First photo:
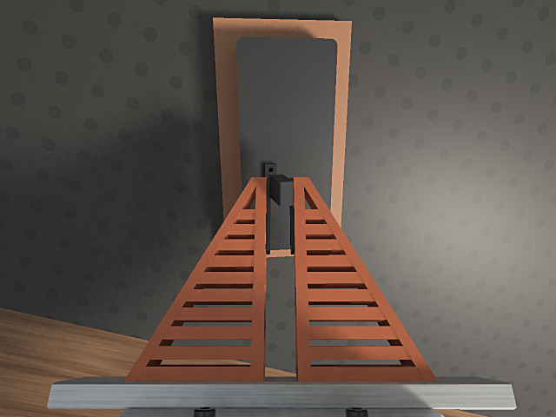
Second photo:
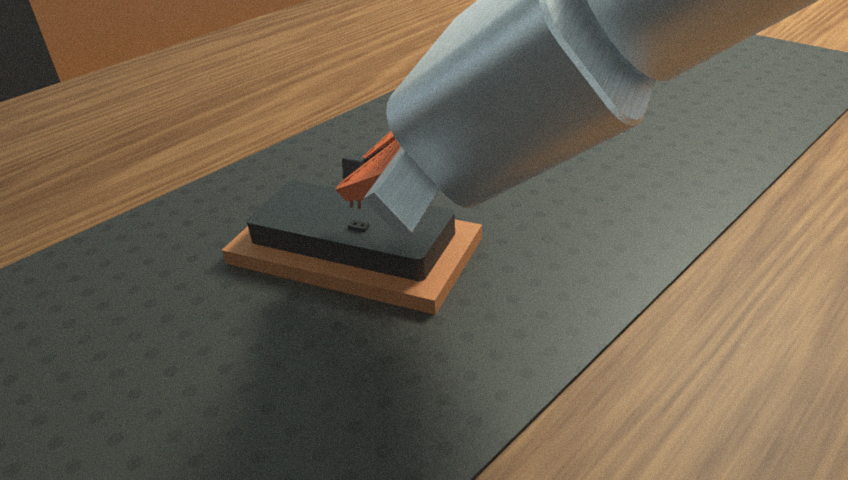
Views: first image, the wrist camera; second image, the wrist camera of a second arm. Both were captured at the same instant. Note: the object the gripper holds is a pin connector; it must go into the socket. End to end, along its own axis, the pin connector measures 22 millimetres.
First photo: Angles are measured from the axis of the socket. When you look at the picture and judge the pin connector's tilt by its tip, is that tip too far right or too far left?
The tip is too far left.
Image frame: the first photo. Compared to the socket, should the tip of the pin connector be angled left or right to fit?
Right.
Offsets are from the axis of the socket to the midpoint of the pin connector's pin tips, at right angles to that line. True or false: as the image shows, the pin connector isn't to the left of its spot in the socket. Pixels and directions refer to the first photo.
False
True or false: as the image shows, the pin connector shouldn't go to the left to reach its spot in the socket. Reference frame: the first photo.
True
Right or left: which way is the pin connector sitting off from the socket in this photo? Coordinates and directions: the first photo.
left
